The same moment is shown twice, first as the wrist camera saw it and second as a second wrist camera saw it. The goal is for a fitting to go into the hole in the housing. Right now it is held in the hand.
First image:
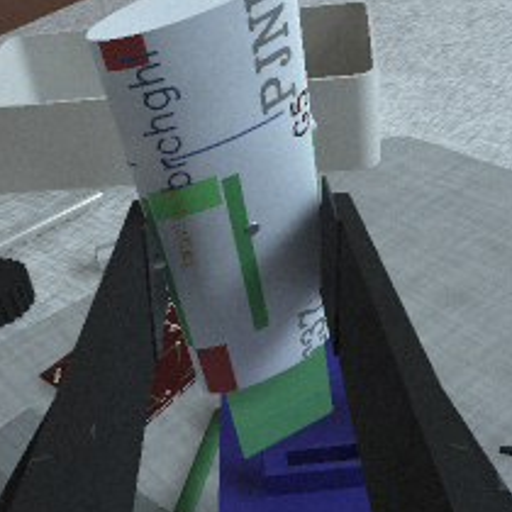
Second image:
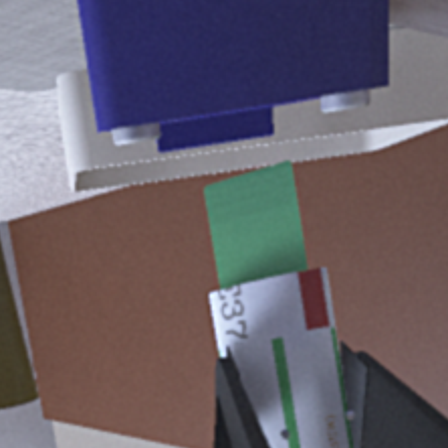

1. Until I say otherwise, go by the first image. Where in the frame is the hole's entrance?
(322, 455)
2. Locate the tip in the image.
(284, 428)
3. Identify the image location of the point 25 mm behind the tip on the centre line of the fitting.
(266, 344)
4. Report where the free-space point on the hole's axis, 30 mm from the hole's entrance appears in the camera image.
(307, 318)
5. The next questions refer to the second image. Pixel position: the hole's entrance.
(214, 144)
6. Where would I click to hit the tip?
(248, 174)
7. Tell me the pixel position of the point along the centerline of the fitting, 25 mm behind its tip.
(268, 295)
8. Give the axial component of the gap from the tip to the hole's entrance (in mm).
6.8
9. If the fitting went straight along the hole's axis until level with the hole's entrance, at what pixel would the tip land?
(245, 139)
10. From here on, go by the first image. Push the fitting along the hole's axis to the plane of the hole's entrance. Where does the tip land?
(288, 457)
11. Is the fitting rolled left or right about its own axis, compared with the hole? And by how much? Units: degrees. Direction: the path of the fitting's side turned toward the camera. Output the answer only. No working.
24.1 deg right
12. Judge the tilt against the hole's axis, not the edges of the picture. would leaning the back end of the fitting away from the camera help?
yes
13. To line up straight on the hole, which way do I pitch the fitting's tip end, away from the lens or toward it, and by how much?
Toward the lens, 19.2°
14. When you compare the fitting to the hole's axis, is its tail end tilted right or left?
Left
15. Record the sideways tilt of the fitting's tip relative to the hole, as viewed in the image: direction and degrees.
Right, 2.1°
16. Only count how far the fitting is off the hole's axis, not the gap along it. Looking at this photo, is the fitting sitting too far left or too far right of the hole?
It's sitting too far left.
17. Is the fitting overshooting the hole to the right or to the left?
left
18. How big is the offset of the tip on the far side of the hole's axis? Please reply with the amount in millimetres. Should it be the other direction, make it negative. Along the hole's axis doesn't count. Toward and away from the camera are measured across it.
0.4
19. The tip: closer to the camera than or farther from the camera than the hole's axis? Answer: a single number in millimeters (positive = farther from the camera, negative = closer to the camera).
0.4
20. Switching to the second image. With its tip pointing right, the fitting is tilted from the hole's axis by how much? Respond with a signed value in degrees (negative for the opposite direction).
-4.5
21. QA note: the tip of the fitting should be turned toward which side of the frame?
Right
